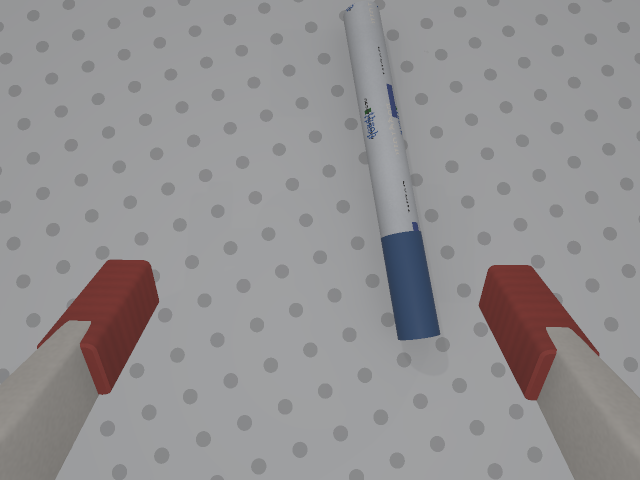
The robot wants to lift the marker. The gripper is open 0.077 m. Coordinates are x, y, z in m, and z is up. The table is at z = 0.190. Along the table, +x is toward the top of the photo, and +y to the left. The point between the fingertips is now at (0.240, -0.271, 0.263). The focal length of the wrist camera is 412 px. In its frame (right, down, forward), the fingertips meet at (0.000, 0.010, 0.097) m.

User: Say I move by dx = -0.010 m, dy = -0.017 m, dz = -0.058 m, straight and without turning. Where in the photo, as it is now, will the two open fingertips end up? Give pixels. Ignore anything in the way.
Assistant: (261, 319) and (470, 322)

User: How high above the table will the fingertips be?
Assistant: 0.015 m

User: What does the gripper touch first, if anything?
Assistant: Nothing

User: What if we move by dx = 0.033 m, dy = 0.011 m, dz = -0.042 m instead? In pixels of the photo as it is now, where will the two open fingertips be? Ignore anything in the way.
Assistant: (177, 195) and (397, 198)

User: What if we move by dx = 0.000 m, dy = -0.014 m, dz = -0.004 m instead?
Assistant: (217, 283) and (531, 287)

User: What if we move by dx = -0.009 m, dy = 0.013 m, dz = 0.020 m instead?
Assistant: (37, 323) and (456, 328)
